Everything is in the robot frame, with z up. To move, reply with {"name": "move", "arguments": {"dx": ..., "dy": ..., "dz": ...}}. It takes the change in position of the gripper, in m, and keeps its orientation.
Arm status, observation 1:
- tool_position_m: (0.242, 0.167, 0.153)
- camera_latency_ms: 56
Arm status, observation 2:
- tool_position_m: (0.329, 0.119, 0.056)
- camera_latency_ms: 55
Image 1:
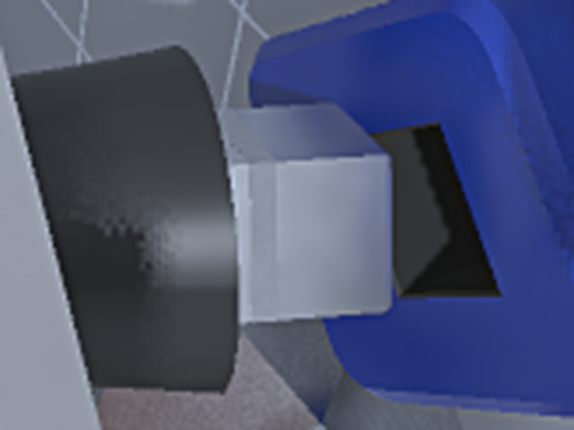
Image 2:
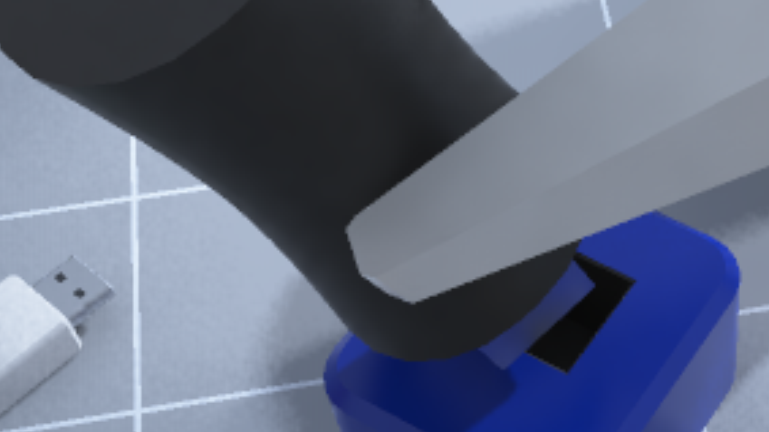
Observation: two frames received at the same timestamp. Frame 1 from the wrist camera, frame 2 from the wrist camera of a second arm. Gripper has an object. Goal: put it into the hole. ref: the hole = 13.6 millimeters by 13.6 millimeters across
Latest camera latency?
55 ms

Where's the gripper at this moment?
(0.329, 0.119, 0.056)

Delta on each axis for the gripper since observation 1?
(0.087, -0.048, -0.097)
